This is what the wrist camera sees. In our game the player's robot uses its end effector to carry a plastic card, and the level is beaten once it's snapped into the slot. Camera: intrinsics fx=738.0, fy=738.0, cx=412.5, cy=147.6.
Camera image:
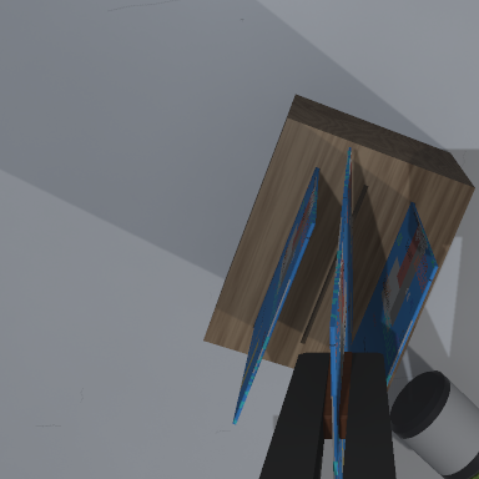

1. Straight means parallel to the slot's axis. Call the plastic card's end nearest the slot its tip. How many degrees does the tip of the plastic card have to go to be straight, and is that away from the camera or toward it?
9°, away from the camera

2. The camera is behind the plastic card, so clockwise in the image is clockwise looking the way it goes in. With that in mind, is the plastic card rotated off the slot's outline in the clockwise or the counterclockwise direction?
It's rotated off in the counterclockwise direction.

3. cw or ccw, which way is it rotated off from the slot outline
ccw
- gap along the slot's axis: 6.7 mm
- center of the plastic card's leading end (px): (350, 232)

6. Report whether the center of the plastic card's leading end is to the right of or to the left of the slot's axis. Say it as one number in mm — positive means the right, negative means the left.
5.5

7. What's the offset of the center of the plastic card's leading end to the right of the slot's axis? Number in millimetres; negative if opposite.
5.5
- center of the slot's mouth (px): (333, 265)
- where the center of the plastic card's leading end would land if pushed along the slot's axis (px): (350, 225)

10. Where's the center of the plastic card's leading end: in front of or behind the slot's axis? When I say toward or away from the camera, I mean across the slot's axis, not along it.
in front

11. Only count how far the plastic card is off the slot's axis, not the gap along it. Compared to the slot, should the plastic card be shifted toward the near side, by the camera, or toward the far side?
Toward the far side, 12.8 mm.

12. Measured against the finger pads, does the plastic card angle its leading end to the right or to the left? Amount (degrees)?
1° left
